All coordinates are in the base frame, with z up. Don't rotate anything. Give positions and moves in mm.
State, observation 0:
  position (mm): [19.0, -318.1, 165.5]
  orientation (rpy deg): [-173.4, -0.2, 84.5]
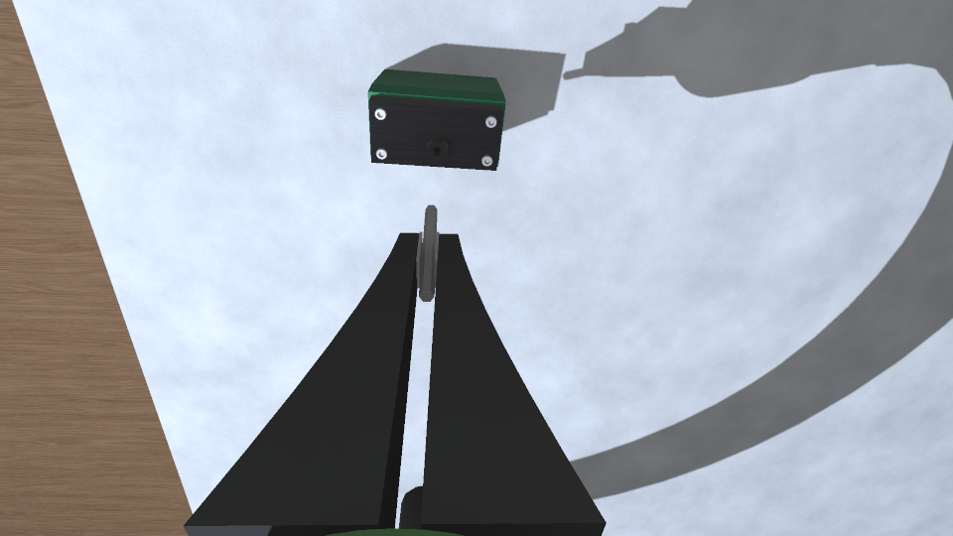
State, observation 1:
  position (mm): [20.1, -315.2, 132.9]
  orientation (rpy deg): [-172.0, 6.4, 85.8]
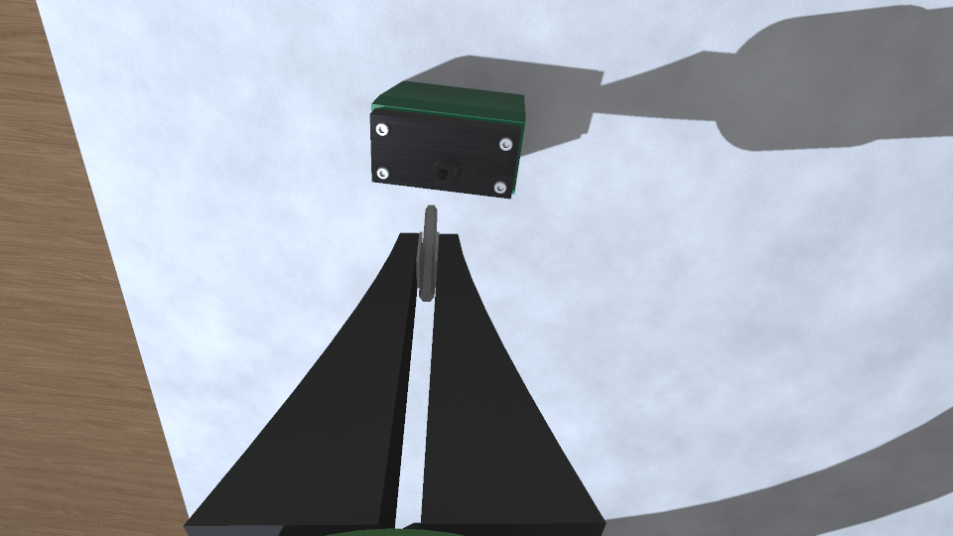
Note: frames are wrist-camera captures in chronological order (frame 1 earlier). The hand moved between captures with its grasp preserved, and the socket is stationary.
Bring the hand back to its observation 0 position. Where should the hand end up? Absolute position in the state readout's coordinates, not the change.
[19.0, -318.1, 165.5]
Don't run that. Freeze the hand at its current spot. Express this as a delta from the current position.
[0.0, 0.0, 0.0]
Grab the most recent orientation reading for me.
[-172.0, 6.4, 85.8]
